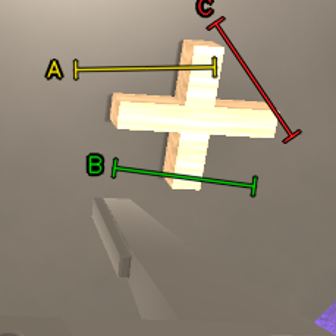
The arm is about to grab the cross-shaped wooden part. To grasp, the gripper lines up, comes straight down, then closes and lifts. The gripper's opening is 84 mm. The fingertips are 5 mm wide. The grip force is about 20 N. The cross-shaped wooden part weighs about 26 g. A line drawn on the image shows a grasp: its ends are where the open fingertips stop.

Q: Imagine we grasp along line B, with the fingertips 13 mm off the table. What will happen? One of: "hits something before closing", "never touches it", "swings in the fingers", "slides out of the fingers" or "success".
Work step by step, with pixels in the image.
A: Open fingertips: (114, 168) and (254, 186)
Way in: clear.
The fingers overlap it by 4 mm from their tips.
Width at the pads: 16 mm
Once gripped, the pads press on it head-on.
Weight: about 26 g
Center of mass: (191, 115), 38 mm horizontally from the middle of where it's gripped
The pads can hold that.
Answer: success
